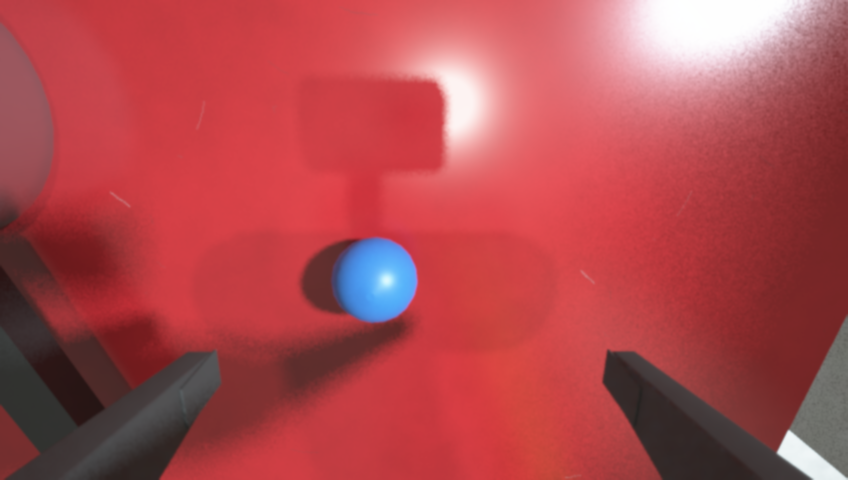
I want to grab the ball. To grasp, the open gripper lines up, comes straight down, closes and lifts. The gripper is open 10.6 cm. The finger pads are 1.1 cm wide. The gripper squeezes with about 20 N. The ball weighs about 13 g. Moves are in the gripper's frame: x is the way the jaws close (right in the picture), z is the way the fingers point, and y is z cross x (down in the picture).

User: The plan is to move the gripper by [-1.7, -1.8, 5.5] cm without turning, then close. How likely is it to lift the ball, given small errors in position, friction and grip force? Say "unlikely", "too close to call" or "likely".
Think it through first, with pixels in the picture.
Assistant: Open fingertips: [234, 245] and [507, 246]
Their height above the table: 2.3 cm
Way in: clear.
The fingers overlap it by 0.7 cm from their tips.
They meet a corner or a slope.
That's too steep for friction to hold.
Answer: unlikely

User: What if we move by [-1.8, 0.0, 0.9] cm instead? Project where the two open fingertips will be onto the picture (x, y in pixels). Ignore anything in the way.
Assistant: [169, 348] and [529, 348]

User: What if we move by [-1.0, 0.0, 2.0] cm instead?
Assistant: [214, 331] and [545, 331]
